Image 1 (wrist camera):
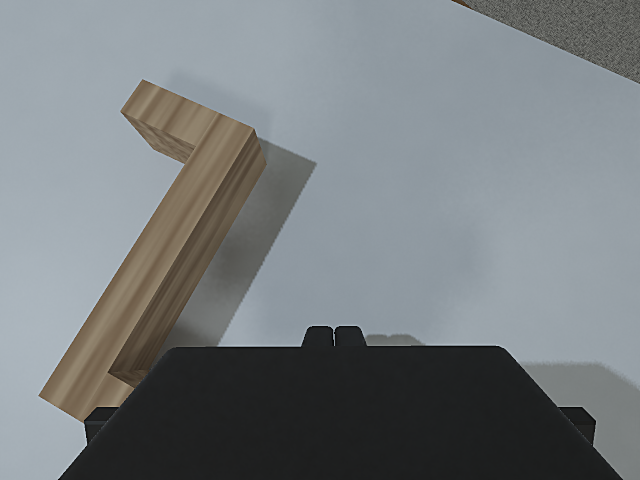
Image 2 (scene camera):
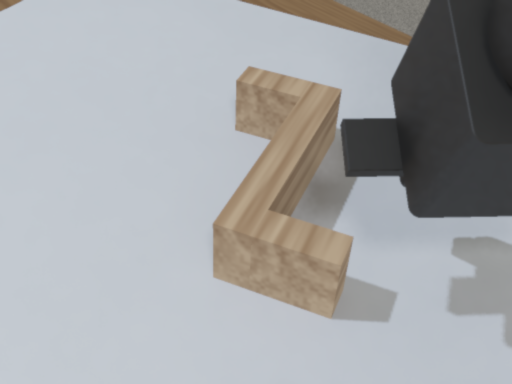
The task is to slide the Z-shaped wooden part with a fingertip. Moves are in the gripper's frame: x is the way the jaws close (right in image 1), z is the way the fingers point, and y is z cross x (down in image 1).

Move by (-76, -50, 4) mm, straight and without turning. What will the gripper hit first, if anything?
Nothing

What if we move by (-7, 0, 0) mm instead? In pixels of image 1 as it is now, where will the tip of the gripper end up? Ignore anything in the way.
(314, 344)

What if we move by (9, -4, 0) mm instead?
(359, 334)
